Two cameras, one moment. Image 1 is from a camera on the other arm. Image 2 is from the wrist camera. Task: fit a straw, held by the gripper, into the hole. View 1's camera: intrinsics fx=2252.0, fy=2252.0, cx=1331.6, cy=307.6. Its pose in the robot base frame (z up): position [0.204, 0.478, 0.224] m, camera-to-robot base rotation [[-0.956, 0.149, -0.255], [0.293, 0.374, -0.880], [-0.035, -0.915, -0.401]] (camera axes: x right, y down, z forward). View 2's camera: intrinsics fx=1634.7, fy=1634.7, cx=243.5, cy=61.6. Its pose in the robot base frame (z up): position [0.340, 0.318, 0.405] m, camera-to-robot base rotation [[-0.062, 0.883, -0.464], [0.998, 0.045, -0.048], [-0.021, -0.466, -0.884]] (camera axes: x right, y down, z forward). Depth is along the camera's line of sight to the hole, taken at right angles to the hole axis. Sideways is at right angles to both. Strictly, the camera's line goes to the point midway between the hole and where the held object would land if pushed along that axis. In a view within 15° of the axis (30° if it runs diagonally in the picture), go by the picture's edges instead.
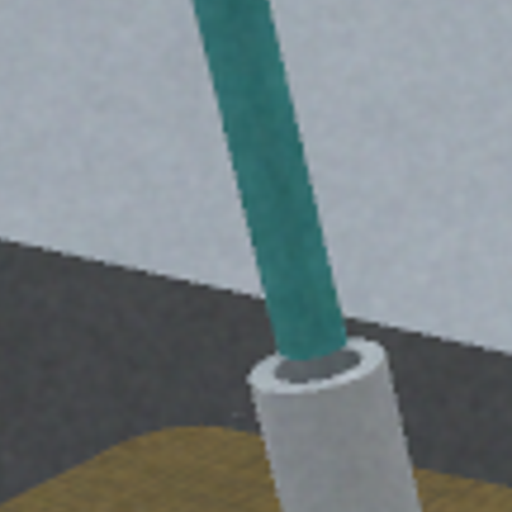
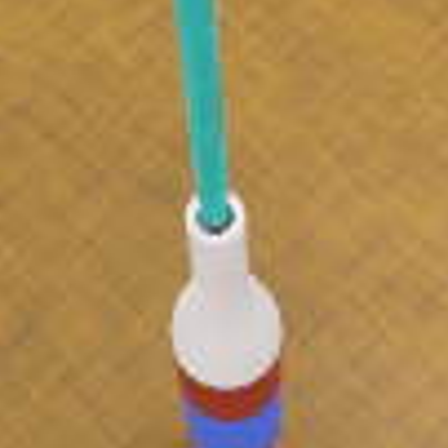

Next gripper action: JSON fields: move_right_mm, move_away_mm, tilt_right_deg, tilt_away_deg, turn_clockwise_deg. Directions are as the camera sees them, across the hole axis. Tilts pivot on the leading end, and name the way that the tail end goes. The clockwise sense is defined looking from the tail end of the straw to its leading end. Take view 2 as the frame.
{"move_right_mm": 0.0, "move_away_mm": 0.0, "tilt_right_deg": 0, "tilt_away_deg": 0, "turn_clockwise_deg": 0}
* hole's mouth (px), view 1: (317, 365)
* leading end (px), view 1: (313, 346)
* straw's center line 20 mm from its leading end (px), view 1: (255, 103)
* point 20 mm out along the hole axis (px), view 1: (260, 124)
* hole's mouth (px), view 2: (215, 216)
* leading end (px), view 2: (214, 212)
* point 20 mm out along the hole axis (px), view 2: (210, 167)
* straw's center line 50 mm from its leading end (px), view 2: (201, 74)
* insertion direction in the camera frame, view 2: [0.02, 0.47, 0.88]
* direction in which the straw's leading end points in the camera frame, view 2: [0.02, 0.47, 0.88]
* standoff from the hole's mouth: 1.6 mm
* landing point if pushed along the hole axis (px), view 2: (215, 216)
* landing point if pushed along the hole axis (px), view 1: (317, 365)

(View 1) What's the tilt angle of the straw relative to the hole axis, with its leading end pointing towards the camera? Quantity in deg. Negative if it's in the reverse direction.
0
